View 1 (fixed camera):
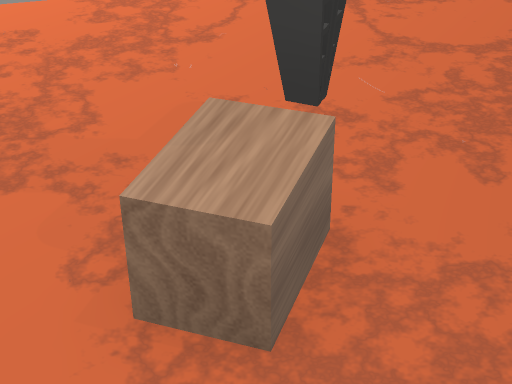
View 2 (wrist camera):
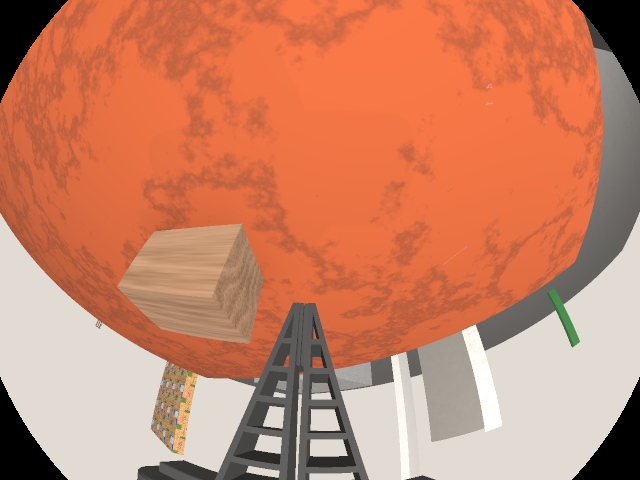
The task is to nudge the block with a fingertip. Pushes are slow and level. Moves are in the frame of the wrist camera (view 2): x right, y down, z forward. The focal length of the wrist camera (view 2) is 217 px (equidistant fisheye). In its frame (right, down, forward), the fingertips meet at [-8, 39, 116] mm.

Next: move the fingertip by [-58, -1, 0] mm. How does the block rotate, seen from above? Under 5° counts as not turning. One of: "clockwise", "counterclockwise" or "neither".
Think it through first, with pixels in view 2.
The push goes from [305, 310] to [211, 302].
In view 2, it goes mostly left.
The center of mass is at [193, 284]. Projected to the push's height, it's at [185, 300].
The push's line passes through the center of mass.
Pushing left, through the center of mass, slides it with almost no turn.
Answer: neither
